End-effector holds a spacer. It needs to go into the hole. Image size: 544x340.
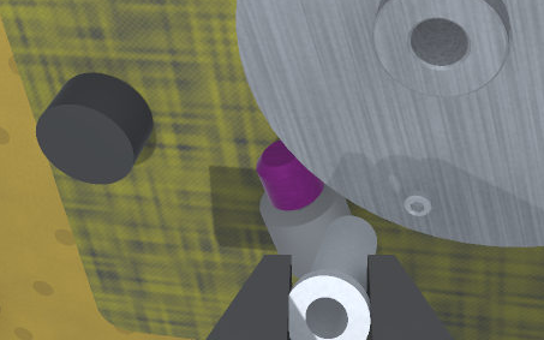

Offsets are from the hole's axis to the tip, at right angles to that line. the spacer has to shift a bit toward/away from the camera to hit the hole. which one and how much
toward, 27.4 mm
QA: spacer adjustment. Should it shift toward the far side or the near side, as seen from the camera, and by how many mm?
Near side, 27.4 mm
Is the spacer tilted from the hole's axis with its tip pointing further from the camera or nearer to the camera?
Further
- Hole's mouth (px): [438, 44]
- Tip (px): [350, 241]
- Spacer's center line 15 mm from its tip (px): [337, 282]
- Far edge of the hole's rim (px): [433, 67]
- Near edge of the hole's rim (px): [444, 21]
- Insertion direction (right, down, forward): [0.20, -0.51, 0.84]
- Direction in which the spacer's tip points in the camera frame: [0.15, -0.08, 0.99]
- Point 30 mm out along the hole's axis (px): [415, 181]
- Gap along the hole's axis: 17.6 mm
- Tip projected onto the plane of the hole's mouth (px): [369, 163]
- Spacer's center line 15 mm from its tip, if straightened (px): [331, 322]
